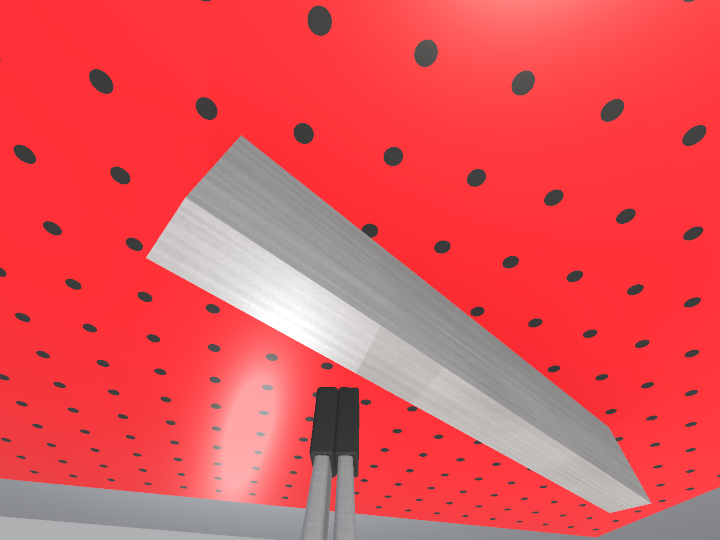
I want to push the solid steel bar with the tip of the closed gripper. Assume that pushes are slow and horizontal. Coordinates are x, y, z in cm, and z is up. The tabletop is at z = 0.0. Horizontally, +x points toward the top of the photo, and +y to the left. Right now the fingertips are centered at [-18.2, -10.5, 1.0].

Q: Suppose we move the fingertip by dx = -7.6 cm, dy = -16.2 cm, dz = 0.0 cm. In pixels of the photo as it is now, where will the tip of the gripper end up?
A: [660, 484]

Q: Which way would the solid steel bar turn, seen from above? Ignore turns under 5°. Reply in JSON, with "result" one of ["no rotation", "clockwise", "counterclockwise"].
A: {"result": "no rotation"}

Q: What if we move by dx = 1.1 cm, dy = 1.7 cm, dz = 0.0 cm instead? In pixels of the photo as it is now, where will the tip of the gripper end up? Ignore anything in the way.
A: [291, 383]
